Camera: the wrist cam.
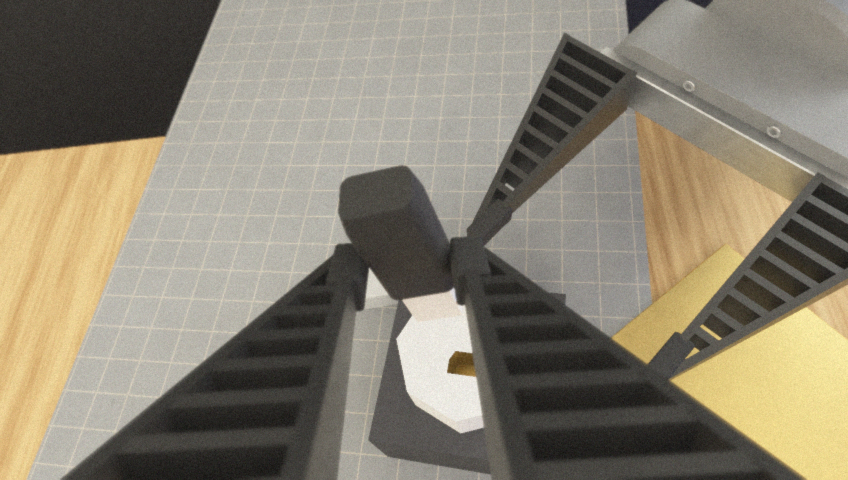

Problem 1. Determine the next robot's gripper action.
Tilt the gripped piece's top 6.6° right and 6.2° towards the camera, pivoting on its tip. Twist it 13.0° clockwise, as seen from its top. Move the gripped piece 2.5 mm right and 4.7 mm away from the camera. Then slide it straight in.
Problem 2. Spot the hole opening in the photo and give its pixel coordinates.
[465, 363]
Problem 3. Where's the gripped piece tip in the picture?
[439, 304]
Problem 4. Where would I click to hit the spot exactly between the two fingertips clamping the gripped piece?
[409, 254]
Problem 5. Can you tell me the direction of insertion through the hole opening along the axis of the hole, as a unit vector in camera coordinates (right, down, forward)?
[0.15, 0.49, 0.86]
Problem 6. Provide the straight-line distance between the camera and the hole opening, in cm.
22.1 cm
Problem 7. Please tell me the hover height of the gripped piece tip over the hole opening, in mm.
68.2
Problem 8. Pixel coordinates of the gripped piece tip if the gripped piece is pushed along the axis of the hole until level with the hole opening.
[462, 377]
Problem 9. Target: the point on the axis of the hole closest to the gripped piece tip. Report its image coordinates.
[443, 286]
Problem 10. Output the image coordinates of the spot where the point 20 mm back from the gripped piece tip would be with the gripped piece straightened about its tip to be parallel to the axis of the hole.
[429, 271]
